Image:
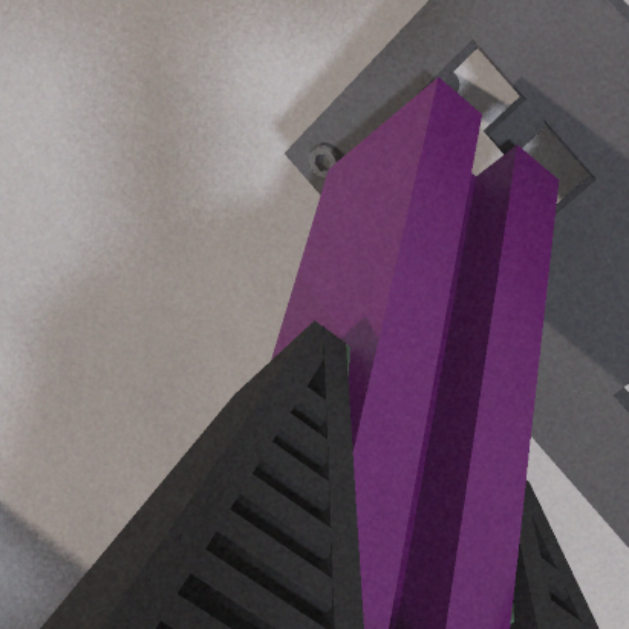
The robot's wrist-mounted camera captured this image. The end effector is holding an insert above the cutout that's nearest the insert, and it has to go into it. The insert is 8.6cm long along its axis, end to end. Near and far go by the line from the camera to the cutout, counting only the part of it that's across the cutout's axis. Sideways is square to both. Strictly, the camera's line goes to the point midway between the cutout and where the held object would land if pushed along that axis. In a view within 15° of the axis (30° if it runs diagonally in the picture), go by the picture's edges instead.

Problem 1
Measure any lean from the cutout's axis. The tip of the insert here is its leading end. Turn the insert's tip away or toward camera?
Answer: toward

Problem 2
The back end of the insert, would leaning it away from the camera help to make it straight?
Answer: Yes

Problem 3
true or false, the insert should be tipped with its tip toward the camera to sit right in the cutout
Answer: true

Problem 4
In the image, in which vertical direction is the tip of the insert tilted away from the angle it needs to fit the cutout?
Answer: Up

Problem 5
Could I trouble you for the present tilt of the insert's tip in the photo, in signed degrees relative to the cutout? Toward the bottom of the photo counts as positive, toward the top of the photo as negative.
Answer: -24°

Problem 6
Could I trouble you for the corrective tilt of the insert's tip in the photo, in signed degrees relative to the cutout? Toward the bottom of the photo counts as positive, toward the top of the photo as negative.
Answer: +24°

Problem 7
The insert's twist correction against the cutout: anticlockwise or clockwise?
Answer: The twist correction is anticlockwise.

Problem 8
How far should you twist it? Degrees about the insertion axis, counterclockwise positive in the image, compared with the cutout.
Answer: +5

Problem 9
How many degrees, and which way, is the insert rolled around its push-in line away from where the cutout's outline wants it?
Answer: 5° clockwise.

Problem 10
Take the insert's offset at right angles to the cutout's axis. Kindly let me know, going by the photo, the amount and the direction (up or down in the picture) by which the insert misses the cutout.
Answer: Up, 1.6 mm

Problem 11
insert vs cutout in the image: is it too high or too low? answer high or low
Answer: high

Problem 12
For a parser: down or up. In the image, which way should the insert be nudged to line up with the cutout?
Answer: down
